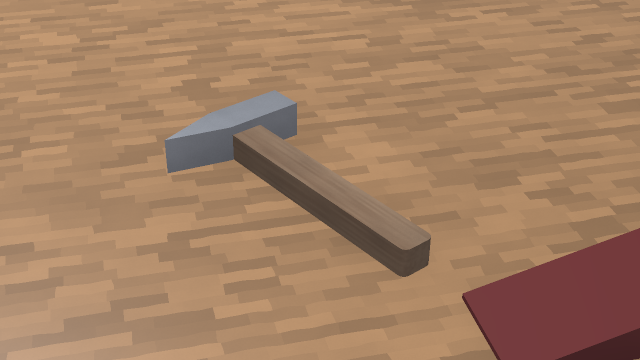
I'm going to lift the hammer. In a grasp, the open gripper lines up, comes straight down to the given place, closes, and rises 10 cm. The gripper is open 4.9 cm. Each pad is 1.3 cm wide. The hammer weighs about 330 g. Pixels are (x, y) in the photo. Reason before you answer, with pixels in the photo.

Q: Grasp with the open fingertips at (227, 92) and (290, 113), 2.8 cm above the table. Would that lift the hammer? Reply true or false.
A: Way in: clear.
Between the pads: nothing. They close 0.4 cm short of it.
Answer: false
